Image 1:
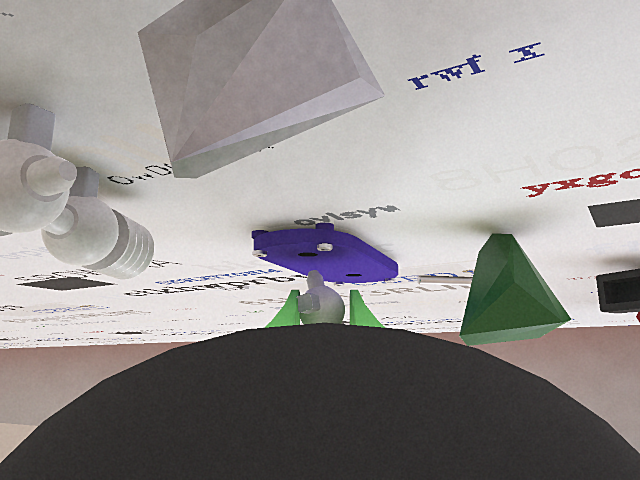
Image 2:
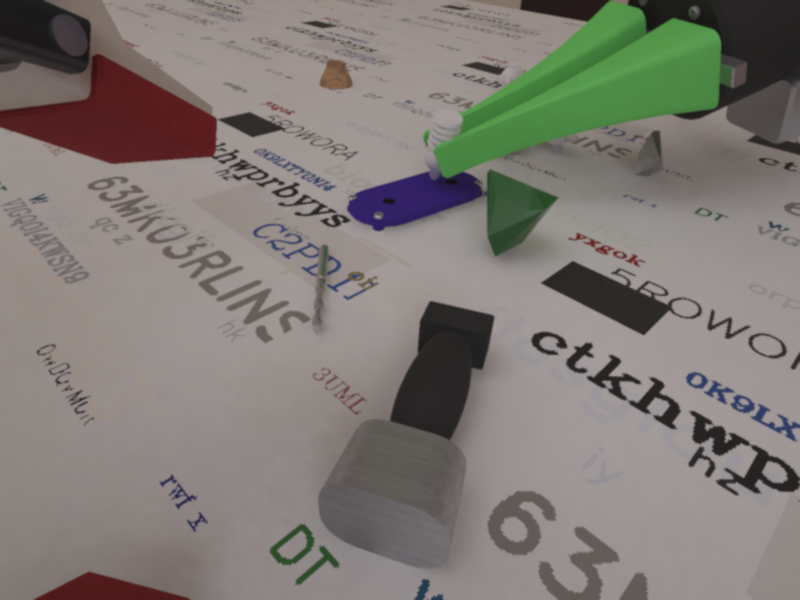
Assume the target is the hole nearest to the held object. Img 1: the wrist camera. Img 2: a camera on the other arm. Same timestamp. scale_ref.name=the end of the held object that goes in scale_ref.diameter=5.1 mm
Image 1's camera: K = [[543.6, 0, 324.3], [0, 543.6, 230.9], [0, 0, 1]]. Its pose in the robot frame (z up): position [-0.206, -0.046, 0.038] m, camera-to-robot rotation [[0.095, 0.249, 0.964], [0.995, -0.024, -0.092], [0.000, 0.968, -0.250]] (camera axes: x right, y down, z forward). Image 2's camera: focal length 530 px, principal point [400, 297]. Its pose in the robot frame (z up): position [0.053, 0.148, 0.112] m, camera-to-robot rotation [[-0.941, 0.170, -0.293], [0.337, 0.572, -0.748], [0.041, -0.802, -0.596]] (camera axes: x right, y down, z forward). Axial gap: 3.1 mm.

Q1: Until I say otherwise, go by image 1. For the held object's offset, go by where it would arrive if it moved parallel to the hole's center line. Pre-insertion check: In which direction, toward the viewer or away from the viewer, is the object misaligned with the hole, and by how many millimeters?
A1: Away from the viewer, 9.7 mm
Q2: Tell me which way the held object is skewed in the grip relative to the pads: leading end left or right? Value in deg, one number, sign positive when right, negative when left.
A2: -13
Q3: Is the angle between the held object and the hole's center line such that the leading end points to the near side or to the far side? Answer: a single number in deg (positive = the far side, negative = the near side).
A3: 4
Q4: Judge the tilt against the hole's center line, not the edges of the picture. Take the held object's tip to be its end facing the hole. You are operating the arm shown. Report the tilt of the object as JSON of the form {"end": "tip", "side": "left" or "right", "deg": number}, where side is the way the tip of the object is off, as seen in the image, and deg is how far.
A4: {"end": "tip", "side": "left", "deg": 13}
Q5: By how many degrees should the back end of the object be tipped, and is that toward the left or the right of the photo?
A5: 13°, toward the left.
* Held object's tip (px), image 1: [312, 271]
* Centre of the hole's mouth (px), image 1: [307, 254]
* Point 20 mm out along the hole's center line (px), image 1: [307, 325]
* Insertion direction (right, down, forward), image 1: [0.00, -0.97, 0.25]
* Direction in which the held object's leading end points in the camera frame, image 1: [-0.23, -0.93, 0.30]
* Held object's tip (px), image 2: [433, 178]
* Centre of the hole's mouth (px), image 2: [451, 181]
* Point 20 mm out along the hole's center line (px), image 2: [456, 141]
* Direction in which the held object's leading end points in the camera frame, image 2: [-0.15, 0.65, 0.74]
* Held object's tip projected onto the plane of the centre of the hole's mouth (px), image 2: [433, 184]
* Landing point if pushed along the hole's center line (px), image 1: [312, 261]
